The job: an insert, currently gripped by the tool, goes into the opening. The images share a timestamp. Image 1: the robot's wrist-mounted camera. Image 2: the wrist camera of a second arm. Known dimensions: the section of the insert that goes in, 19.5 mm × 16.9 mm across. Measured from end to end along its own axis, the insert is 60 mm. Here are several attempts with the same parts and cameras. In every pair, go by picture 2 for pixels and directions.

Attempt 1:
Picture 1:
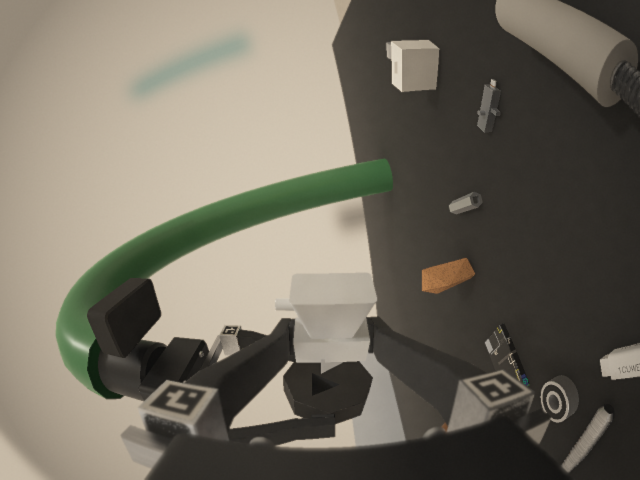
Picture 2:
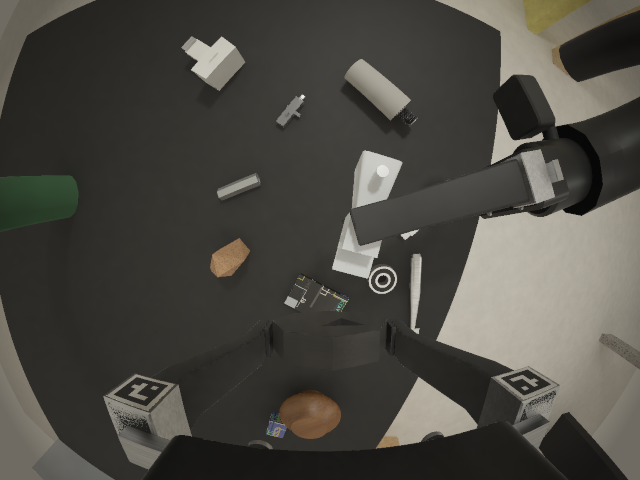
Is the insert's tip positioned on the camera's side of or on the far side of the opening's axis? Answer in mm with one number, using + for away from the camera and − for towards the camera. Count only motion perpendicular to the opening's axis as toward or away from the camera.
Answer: 4
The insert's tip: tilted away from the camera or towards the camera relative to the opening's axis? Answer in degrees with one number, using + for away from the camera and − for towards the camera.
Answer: 2
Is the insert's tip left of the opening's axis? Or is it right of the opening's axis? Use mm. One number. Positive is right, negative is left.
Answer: 3
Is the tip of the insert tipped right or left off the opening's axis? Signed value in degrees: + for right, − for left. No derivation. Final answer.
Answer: -16
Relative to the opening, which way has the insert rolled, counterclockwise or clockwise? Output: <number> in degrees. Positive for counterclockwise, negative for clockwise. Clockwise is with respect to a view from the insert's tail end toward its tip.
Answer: 0
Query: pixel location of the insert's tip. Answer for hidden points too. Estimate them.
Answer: (349, 272)
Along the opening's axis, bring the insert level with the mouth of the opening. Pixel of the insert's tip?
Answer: (348, 321)

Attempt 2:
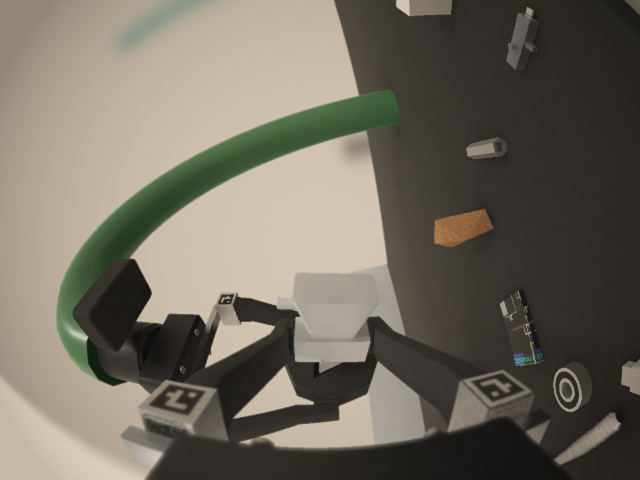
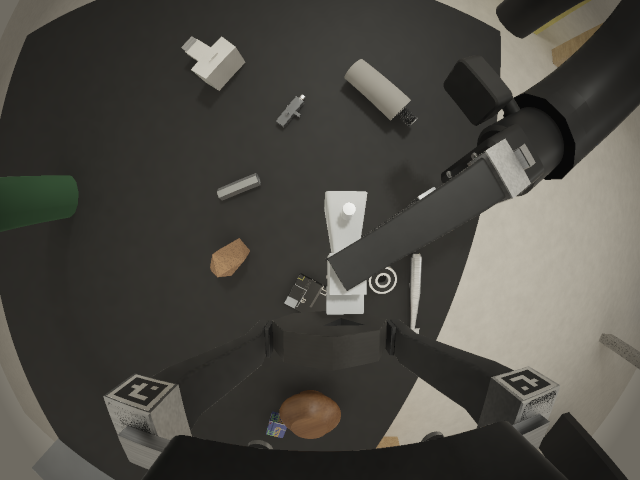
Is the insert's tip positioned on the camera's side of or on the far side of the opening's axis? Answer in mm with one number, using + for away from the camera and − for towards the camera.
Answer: 3
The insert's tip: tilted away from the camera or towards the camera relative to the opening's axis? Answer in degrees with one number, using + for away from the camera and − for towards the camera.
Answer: -2
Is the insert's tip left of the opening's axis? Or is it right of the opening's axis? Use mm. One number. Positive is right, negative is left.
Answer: 1
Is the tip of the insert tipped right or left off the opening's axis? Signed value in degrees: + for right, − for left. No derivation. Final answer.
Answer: 0
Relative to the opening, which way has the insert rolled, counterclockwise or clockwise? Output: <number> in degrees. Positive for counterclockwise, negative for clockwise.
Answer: 0
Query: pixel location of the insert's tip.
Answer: (344, 312)
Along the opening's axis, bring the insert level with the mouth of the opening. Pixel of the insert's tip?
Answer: (344, 321)

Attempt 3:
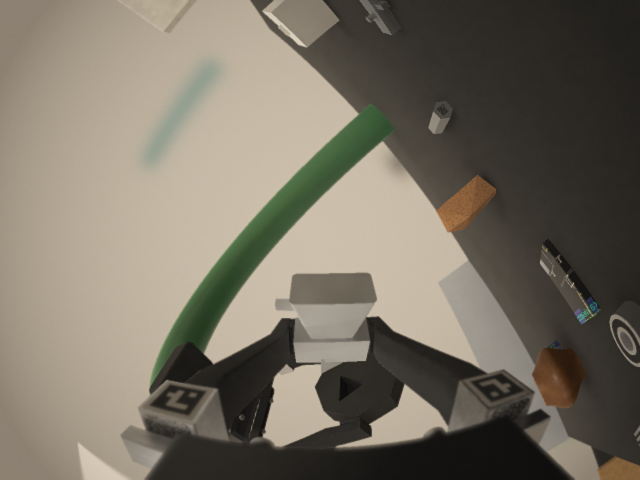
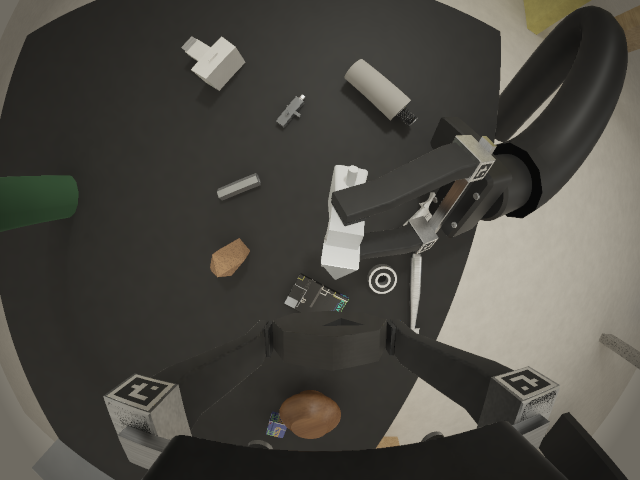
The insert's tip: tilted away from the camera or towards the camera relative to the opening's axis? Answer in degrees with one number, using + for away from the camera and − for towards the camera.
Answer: -29
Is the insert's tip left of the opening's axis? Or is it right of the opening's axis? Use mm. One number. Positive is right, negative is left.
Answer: -3
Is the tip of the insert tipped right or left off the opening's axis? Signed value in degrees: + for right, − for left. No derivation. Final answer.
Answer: -5
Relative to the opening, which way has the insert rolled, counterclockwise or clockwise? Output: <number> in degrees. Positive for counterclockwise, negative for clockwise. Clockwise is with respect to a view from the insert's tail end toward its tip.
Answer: 4
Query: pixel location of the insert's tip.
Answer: (338, 271)
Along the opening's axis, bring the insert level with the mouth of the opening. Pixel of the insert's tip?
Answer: (337, 322)

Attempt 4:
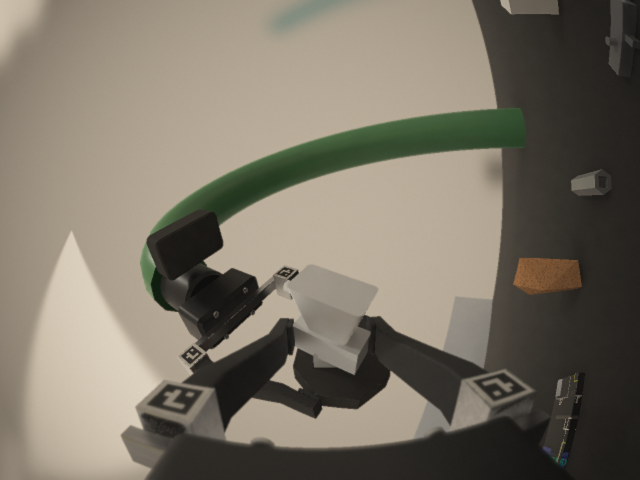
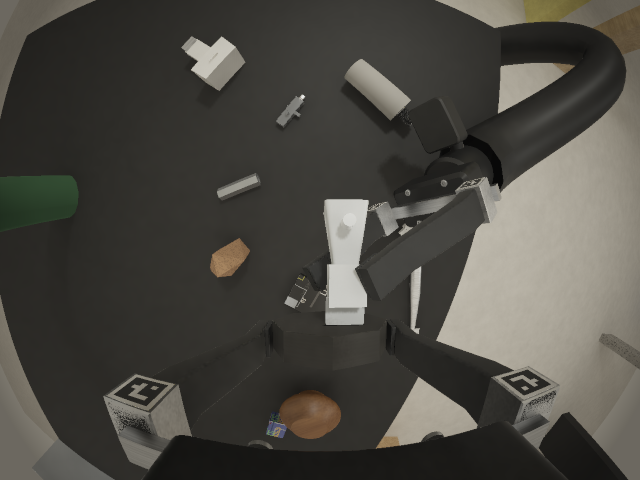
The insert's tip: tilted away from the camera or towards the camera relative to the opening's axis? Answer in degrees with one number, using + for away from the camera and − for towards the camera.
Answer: 0
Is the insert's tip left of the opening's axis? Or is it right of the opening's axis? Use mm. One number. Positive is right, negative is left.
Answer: 0
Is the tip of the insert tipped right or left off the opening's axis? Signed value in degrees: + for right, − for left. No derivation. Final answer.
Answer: 0
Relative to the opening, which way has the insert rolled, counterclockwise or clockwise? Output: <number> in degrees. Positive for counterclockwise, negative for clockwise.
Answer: 0
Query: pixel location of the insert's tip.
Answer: (343, 322)
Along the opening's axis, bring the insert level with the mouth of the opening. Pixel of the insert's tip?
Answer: (343, 322)

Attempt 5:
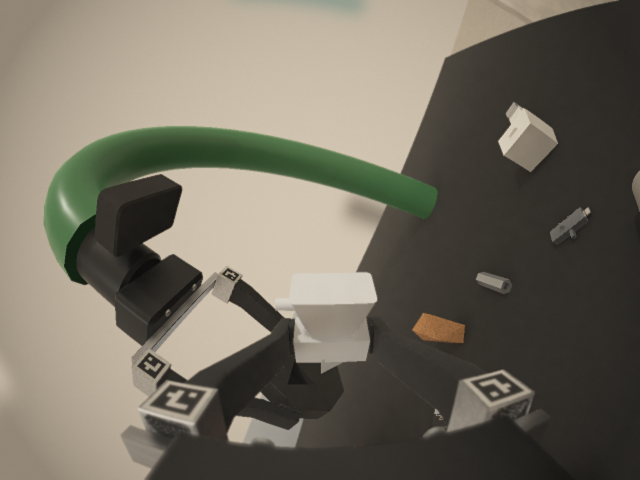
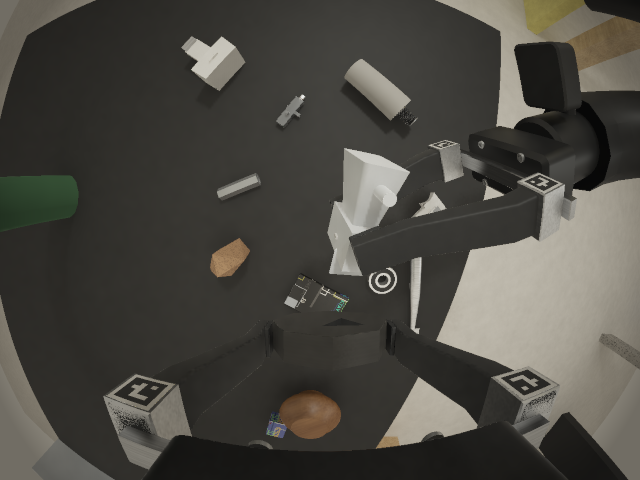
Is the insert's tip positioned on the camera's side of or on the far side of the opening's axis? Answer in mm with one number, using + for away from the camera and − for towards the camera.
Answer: 6
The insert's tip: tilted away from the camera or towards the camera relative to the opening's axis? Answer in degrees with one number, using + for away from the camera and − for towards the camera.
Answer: 31
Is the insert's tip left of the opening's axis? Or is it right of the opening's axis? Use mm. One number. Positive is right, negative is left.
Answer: 1
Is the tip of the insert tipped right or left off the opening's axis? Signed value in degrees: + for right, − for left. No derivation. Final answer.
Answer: -14
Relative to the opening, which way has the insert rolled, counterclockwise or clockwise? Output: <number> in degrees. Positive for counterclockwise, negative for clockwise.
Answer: 11
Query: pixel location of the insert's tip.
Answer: (344, 269)
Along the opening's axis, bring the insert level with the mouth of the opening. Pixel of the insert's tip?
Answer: (344, 320)

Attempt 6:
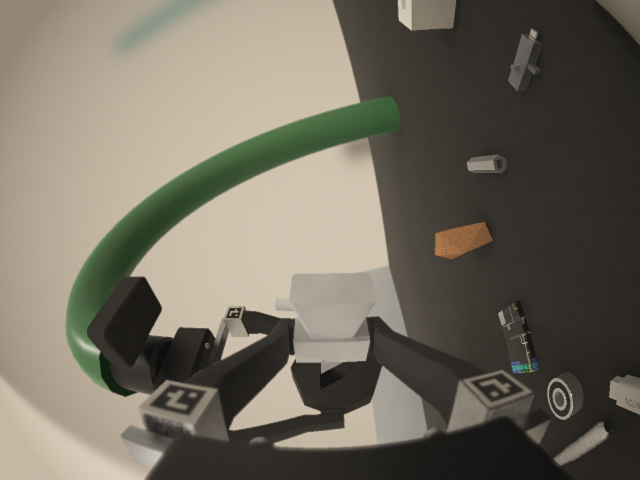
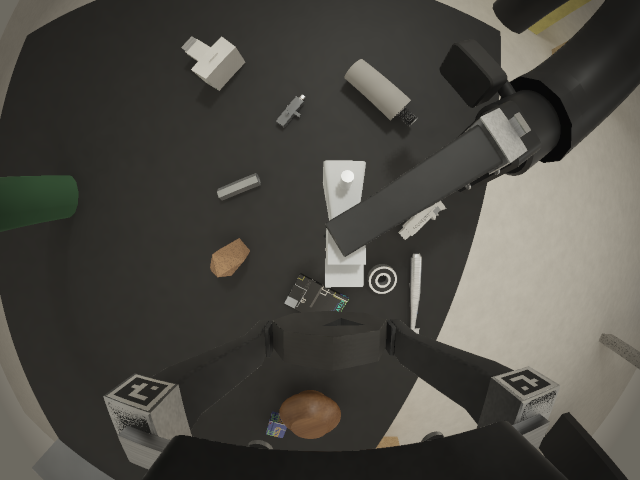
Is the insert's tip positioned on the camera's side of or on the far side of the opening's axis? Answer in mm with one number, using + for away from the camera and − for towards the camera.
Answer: 0
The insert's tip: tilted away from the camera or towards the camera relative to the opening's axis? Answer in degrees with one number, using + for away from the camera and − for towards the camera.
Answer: 0
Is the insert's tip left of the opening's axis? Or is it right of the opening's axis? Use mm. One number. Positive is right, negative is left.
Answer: 0
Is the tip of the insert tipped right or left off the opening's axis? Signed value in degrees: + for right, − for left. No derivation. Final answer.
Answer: 0
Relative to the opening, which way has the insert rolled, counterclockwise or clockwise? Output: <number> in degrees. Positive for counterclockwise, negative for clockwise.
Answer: 0
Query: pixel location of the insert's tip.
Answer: (343, 286)
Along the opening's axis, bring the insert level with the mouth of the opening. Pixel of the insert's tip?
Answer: (343, 322)
